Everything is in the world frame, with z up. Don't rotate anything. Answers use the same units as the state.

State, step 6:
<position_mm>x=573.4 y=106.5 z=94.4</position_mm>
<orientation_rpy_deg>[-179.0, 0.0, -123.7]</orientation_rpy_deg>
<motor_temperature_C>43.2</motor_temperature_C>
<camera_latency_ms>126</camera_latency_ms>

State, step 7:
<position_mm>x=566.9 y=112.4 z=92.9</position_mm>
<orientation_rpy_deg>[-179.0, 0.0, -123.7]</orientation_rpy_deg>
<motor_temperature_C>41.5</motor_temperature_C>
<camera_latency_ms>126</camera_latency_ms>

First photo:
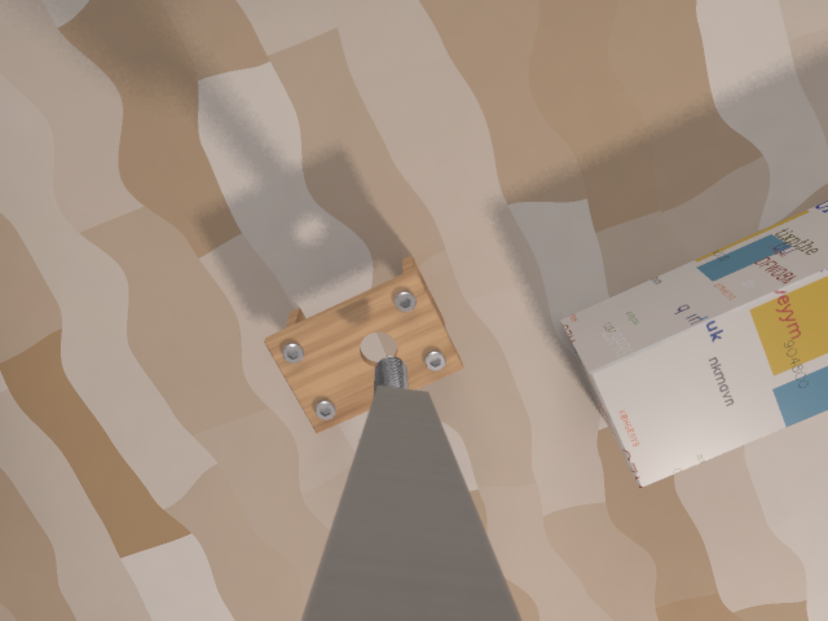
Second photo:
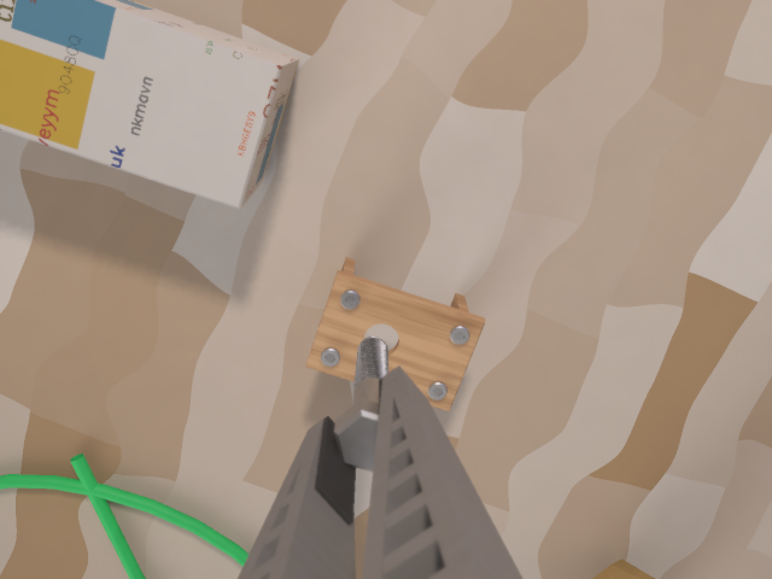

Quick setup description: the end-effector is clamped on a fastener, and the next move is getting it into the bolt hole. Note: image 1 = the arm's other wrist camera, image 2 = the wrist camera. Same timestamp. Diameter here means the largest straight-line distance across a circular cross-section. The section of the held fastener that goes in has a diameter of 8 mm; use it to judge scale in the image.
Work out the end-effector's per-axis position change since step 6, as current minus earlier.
x=-6.5 y=5.9 z=-1.5
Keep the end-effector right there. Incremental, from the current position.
x=0.0 y=0.0 z=0.0
